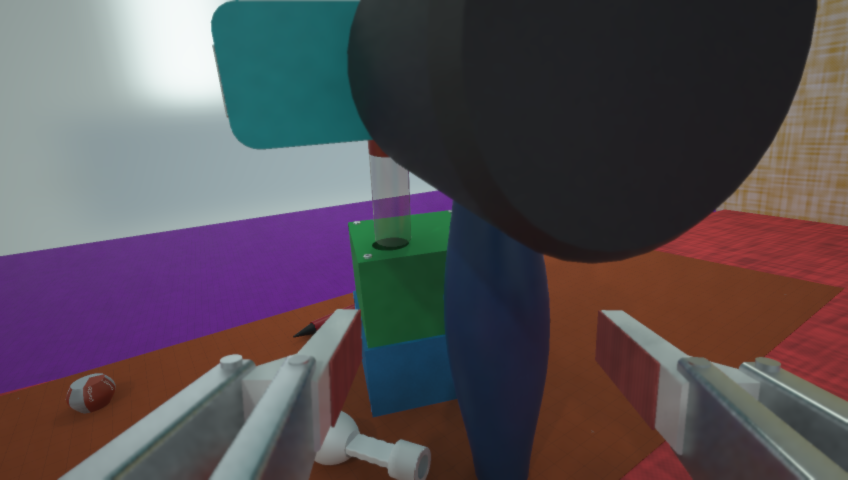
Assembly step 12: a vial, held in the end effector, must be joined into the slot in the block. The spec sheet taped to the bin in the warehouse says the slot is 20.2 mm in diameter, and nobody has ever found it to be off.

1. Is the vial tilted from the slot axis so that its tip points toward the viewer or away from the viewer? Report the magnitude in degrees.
7 degrees away
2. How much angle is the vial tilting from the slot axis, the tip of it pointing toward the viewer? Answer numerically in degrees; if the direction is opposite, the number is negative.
-7
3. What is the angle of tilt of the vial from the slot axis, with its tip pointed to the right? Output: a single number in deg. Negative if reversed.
-1
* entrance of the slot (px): (390, 243)
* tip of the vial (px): (393, 239)
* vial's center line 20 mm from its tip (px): (391, 205)
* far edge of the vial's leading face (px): (392, 233)
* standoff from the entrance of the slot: 2.0 mm
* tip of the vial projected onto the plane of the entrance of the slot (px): (393, 243)
